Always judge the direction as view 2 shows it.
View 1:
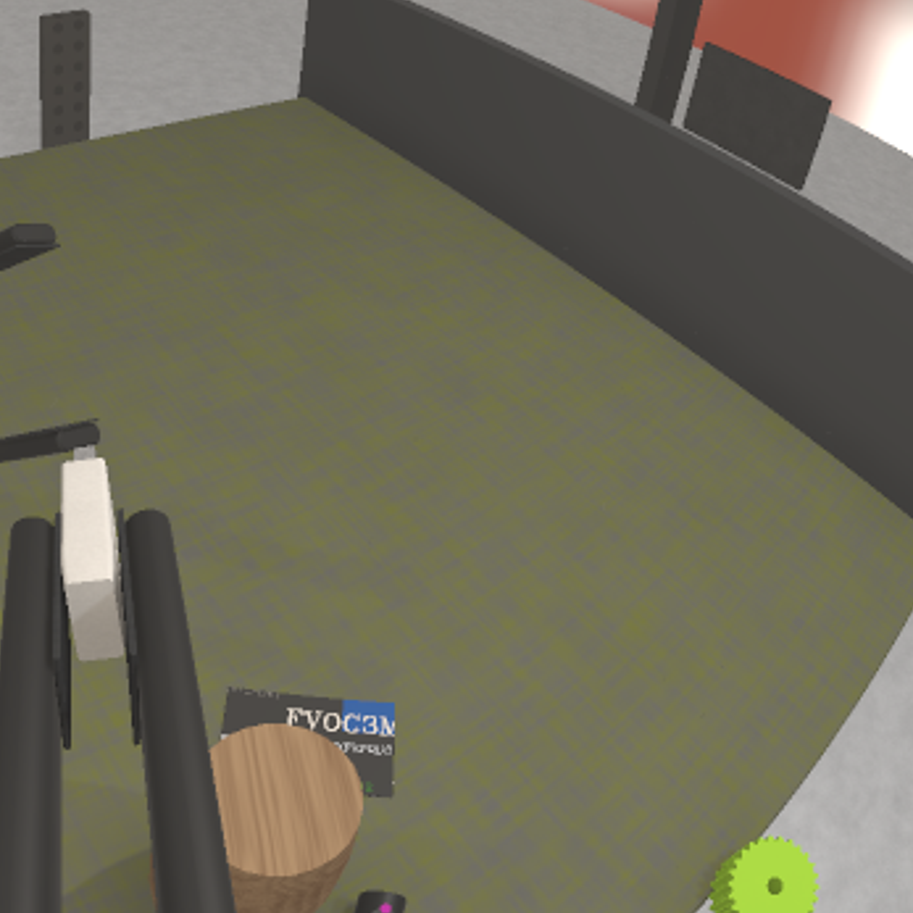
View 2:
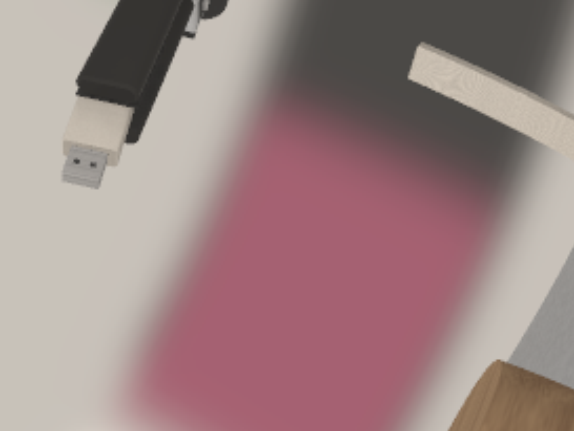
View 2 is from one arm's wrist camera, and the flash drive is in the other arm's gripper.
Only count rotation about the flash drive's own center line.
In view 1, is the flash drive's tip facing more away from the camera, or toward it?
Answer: away
